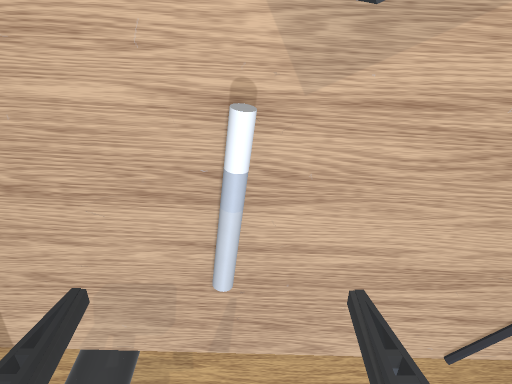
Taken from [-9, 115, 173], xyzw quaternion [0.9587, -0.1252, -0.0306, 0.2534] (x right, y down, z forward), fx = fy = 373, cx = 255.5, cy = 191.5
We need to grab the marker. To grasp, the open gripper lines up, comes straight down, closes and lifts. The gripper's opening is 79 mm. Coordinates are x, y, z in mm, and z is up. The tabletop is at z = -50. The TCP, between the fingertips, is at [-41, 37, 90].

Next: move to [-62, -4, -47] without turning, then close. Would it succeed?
Yes

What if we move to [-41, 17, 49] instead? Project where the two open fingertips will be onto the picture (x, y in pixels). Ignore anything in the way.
[147, 256] and [332, 257]

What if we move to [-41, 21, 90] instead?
[110, 328] and [354, 329]

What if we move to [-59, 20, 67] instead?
[89, 289] and [294, 291]

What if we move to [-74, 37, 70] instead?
[26, 272] and [245, 274]
